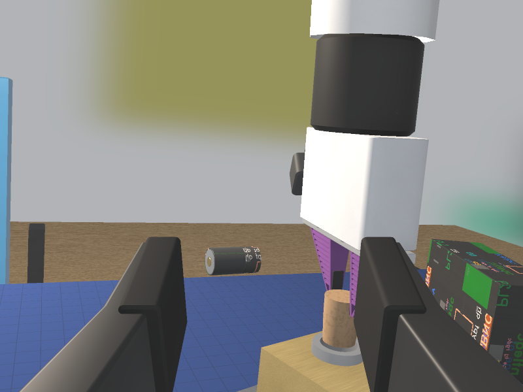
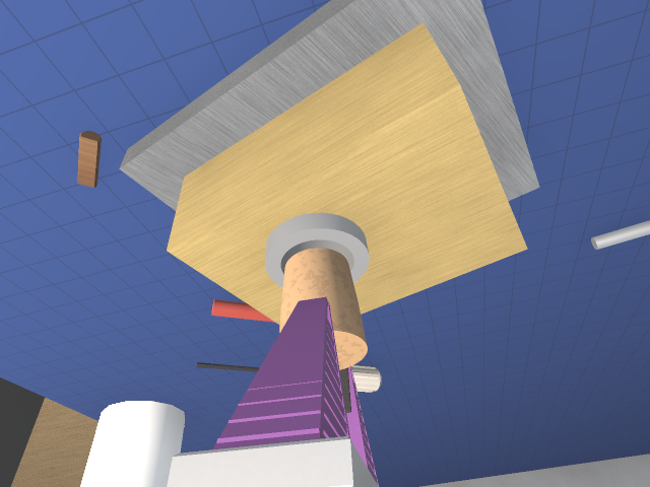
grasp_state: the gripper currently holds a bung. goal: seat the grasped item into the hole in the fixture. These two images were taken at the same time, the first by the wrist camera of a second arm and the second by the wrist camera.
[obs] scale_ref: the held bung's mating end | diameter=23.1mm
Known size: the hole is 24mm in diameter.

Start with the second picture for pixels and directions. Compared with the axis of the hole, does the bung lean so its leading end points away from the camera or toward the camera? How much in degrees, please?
0 degrees
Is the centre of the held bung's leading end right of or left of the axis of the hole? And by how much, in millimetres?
0 mm
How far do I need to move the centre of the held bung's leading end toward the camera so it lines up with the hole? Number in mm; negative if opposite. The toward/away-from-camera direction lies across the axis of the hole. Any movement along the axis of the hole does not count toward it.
0
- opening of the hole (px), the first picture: (338, 343)
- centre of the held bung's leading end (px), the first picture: (338, 340)
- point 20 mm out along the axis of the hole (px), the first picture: (342, 313)
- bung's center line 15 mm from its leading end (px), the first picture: (341, 318)
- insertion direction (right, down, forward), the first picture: [-0.10, 0.98, 0.16]
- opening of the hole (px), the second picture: (317, 264)
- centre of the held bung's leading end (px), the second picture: (317, 269)
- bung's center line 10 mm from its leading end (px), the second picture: (318, 294)
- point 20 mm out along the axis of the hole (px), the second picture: (321, 317)
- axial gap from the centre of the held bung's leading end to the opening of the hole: 2 mm
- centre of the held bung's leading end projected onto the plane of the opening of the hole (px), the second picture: (316, 264)
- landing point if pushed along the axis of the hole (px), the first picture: (338, 343)
